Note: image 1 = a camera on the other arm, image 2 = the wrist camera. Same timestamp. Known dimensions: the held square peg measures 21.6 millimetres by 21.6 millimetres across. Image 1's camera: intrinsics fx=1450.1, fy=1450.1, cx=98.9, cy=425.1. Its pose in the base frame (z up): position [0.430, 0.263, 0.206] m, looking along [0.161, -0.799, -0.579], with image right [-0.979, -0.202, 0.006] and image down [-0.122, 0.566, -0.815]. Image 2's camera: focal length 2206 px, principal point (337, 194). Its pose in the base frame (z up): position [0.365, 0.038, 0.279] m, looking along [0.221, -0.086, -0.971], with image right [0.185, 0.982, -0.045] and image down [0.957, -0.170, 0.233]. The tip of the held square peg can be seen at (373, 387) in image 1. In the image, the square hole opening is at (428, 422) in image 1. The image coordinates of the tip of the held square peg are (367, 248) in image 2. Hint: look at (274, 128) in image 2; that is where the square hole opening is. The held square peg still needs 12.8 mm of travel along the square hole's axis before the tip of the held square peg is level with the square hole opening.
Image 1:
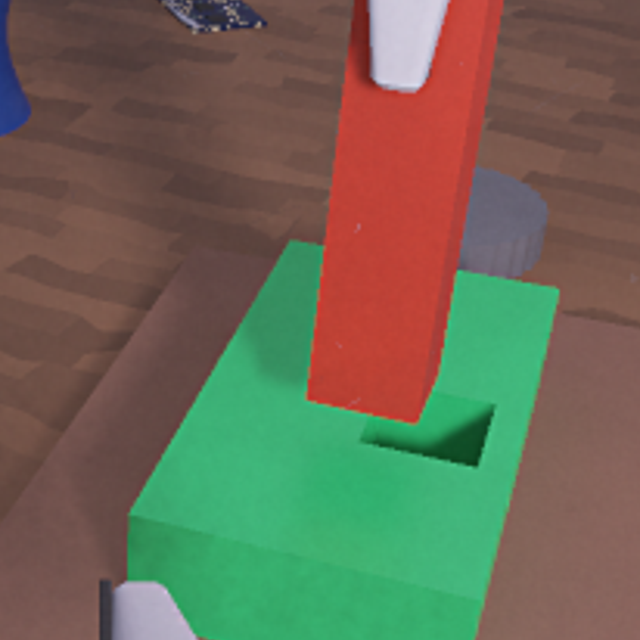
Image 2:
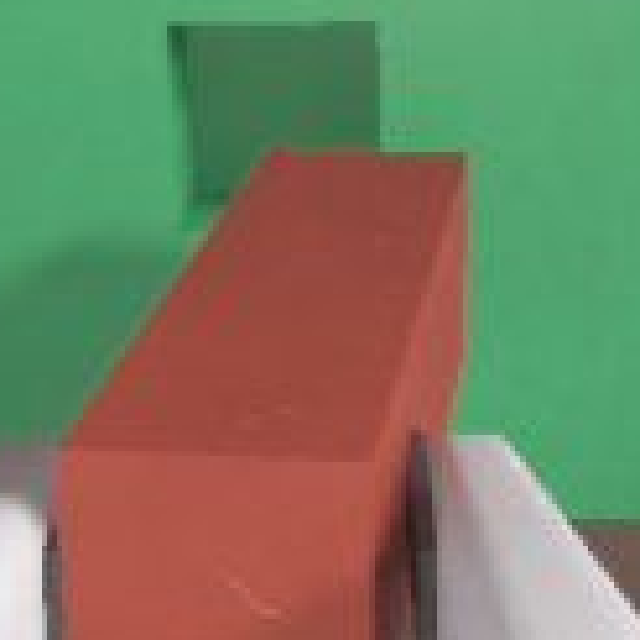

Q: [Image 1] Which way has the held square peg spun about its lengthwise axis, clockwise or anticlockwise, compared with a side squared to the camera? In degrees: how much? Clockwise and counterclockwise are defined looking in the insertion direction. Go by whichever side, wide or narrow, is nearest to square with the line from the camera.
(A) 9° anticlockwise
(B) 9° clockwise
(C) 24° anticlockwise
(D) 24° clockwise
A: B
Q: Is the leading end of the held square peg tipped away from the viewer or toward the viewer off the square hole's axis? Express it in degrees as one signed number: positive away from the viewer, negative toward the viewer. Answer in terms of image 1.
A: -5
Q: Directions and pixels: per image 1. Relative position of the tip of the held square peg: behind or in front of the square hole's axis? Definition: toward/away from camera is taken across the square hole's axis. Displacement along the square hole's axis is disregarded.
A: In front
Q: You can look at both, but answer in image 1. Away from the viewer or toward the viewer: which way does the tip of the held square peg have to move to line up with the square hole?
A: Away
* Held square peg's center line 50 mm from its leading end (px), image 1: (409, 143)
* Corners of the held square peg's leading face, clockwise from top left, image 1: (333, 352), (438, 374), (416, 425), (305, 400)
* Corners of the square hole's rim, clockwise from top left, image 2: (165, 24), (378, 21), (381, 229), (173, 231)
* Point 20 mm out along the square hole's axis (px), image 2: (260, 167)
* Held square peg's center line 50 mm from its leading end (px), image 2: (302, 400)
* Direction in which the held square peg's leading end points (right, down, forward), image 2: [0.13, -0.24, 0.96]
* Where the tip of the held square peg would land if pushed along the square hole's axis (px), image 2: (371, 219)
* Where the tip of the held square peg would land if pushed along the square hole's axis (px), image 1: (366, 440)
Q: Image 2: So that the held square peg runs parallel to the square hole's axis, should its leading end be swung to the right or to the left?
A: Left
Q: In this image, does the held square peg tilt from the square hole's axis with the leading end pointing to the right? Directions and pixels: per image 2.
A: Yes
